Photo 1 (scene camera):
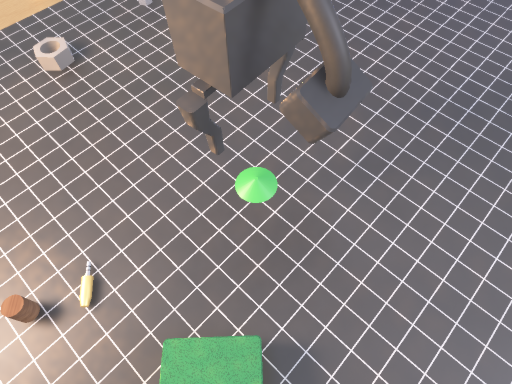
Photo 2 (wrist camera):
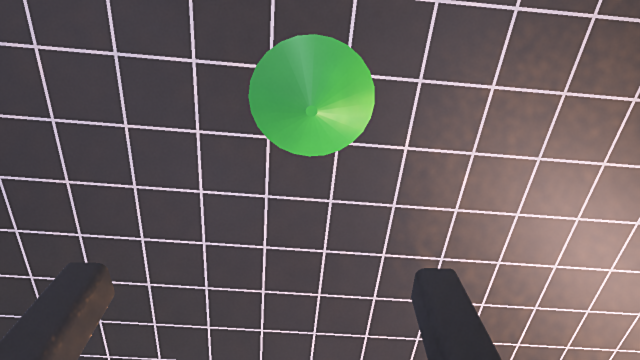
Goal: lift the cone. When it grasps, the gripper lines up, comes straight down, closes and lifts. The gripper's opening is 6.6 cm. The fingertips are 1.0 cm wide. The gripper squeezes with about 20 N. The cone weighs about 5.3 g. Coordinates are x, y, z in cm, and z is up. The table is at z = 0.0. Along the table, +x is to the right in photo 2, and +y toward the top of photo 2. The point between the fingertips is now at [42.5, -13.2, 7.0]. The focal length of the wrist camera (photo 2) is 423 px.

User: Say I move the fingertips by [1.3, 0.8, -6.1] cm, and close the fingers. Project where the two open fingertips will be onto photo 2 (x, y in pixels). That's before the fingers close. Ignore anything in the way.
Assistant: [222, 134] and [419, 138]

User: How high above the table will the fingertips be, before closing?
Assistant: 0.9 cm

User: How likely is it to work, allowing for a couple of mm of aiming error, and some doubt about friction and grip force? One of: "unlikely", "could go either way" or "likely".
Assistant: unlikely
